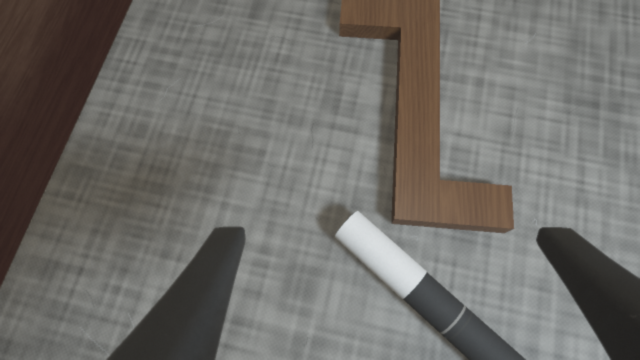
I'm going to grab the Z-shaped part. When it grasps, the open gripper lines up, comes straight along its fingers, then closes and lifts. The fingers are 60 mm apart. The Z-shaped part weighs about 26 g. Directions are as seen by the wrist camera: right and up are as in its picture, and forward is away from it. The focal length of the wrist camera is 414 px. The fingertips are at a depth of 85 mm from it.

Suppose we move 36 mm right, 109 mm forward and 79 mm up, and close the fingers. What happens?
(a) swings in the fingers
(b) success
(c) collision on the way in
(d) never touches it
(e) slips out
d

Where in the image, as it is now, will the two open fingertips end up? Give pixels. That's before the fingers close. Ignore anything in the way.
(363, 35) and (492, 34)

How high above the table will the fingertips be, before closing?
32 mm

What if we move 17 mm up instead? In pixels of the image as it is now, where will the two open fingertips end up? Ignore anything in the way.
(245, 151) and (537, 150)

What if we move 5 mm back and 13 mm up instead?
(240, 172) and (551, 172)
